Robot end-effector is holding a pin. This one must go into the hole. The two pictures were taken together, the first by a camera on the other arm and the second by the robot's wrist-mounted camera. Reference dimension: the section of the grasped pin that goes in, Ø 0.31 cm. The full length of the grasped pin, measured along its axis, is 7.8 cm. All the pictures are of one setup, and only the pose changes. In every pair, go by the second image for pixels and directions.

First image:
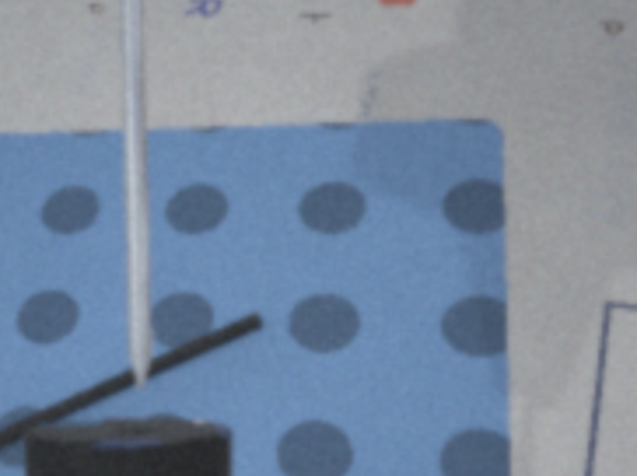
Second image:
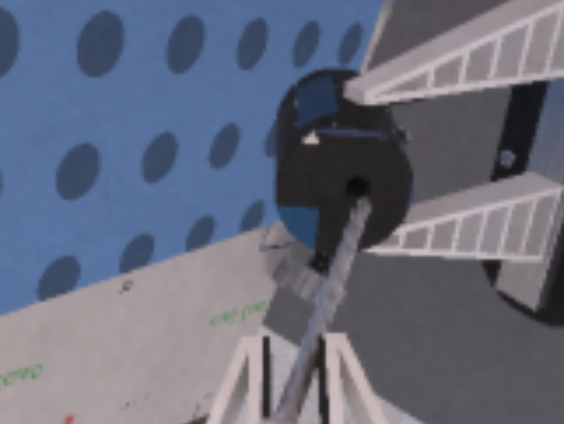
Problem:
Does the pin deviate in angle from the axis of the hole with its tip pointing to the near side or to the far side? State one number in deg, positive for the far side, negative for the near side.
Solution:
4
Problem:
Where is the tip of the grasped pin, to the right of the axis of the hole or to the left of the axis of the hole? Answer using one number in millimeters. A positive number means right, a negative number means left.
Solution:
1
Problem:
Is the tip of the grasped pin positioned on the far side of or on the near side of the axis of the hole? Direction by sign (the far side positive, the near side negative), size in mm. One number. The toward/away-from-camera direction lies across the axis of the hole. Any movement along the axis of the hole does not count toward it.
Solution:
0
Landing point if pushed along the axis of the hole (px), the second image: [363, 185]
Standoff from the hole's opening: 6 mm

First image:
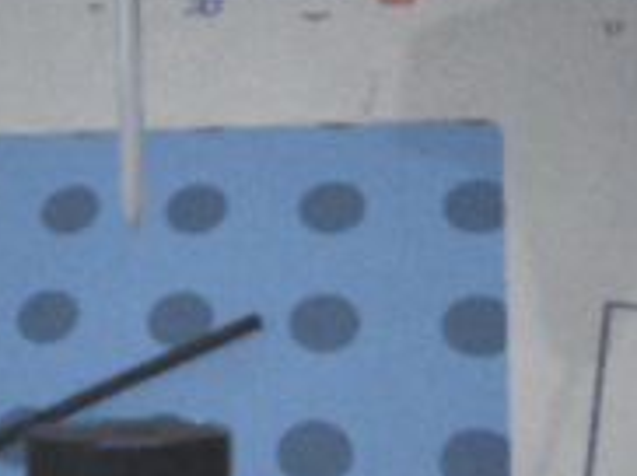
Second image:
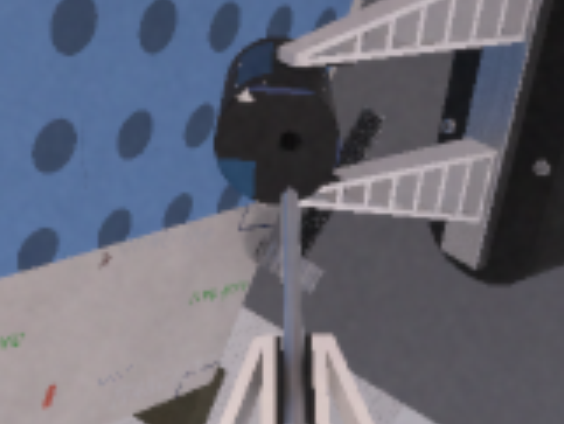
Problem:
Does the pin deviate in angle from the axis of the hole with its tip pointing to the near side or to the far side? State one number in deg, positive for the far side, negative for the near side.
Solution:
-1
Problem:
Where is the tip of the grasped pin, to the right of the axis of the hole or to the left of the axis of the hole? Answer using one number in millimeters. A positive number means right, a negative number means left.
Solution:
0
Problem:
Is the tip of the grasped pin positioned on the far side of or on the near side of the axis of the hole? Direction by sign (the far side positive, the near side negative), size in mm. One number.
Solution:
0
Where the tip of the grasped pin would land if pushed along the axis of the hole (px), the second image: [288, 142]
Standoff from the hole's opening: 25 mm
